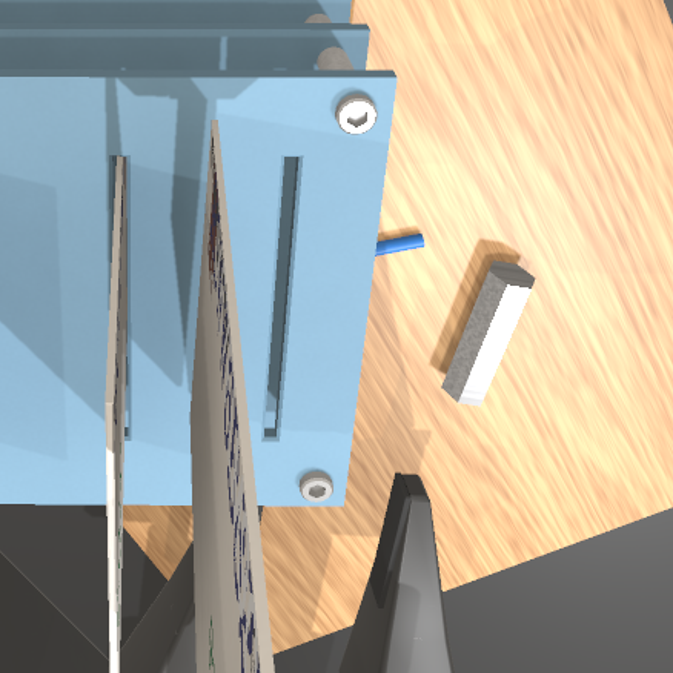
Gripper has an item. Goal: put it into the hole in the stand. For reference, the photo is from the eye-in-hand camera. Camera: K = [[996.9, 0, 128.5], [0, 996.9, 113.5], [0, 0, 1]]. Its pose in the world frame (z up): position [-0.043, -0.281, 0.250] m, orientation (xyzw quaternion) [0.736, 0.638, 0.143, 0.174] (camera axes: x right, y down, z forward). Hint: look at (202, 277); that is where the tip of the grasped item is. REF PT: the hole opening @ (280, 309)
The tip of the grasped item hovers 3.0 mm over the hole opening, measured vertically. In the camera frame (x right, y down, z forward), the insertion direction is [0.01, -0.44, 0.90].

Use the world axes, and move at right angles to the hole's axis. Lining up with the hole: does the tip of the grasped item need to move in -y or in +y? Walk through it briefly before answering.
Move right ≈ 11.3 mm, along [-0.03, 1.00, 0.00]
Move away from the camera ≈ 10.3 mm, along [1.00, 0.03, 0.00]
y: 11.3 × 1.0 + 10.3 × 0.03 = 11.6 mm
Answer: +y
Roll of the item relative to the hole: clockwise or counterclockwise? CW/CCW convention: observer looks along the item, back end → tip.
clockwise
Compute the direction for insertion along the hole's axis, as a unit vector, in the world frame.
[0.00, 0.00, -1.00]
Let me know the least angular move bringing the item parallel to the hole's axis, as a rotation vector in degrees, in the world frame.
[-1, 2, 0]
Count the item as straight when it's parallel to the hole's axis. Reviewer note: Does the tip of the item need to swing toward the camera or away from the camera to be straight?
The tip needs to swing 2° toward the camera.
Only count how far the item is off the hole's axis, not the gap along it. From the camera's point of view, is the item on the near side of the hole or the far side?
The near side.
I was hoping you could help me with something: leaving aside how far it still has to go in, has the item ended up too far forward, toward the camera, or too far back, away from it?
forward
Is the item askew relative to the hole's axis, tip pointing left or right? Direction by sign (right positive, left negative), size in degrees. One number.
1
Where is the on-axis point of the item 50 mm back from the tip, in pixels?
(216, 537)
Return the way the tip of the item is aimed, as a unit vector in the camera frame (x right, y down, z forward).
[0.04, -0.42, 0.91]
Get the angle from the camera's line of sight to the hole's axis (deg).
38 deg
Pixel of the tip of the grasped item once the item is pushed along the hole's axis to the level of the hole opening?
(201, 266)
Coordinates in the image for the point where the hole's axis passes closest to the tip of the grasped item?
(282, 321)
